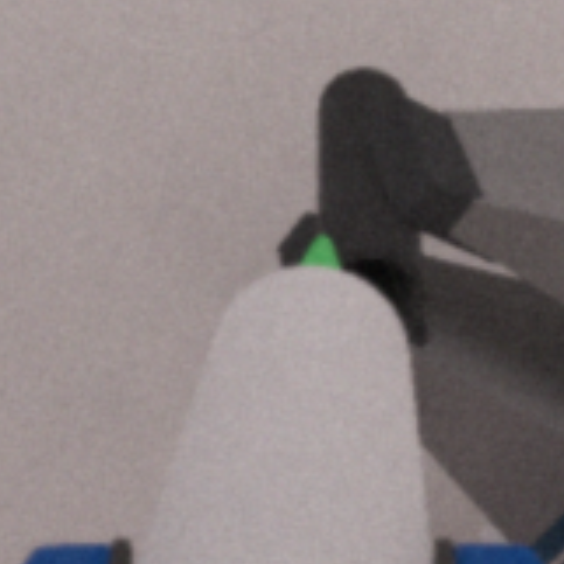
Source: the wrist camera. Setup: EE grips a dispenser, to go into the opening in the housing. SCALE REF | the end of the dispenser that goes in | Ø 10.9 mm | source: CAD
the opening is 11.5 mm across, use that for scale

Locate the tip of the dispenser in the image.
(322, 244)
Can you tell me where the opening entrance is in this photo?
(371, 295)
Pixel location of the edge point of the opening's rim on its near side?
(370, 258)
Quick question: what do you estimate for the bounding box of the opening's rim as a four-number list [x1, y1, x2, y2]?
[327, 258, 415, 331]
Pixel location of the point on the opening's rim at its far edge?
(371, 331)
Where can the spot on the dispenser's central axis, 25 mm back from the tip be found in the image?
(317, 293)
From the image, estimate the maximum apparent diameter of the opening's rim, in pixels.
88 px
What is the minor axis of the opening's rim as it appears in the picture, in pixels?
73 px
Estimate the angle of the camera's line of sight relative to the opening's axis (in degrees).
34°
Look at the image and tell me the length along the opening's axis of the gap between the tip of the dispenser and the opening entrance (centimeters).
0.05 cm
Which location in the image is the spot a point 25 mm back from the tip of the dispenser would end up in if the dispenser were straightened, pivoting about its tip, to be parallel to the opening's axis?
(321, 363)
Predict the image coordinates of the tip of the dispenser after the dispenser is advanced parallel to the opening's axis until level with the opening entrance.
(322, 242)
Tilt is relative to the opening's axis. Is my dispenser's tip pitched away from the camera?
Yes.
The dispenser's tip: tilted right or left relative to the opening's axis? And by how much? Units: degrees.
right, 1°
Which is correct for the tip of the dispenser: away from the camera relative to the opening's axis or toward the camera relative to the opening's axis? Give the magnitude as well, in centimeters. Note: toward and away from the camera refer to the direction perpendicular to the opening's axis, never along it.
toward, 0.83 cm
